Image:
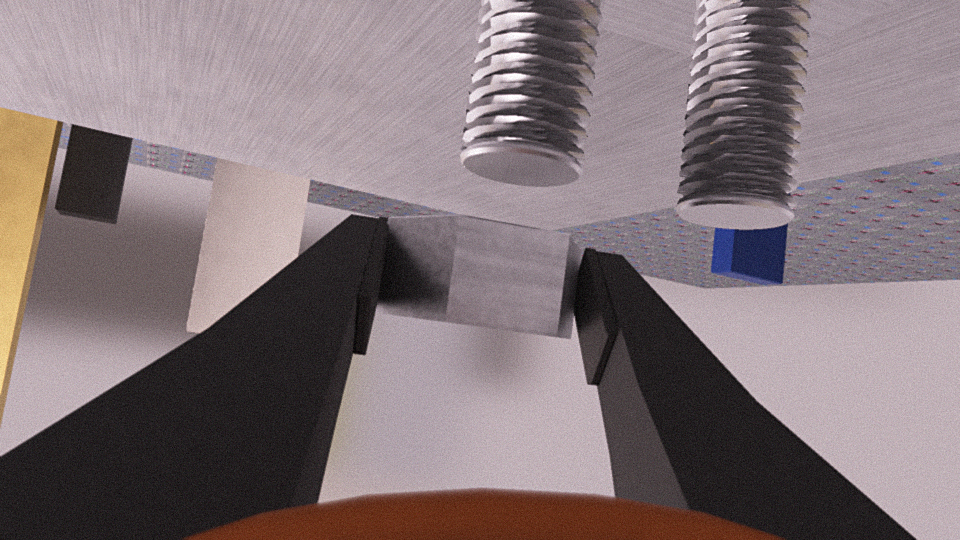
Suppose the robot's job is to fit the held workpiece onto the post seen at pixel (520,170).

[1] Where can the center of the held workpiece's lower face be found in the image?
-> (489, 233)

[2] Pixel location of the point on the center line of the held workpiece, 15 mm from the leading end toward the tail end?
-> (478, 315)

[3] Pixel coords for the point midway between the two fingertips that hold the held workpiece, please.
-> (484, 257)

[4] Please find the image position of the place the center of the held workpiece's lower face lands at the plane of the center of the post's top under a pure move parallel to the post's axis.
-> (494, 195)

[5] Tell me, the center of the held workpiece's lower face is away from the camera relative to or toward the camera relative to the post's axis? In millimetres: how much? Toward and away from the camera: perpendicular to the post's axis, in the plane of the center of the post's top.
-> away, 18.3 mm

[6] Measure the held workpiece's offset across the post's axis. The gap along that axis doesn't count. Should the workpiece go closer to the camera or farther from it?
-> Closer

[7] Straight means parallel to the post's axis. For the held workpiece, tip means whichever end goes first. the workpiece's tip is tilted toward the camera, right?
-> yes

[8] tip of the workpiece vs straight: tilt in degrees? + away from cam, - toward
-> -2°

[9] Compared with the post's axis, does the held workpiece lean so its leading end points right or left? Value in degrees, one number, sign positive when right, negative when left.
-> 0
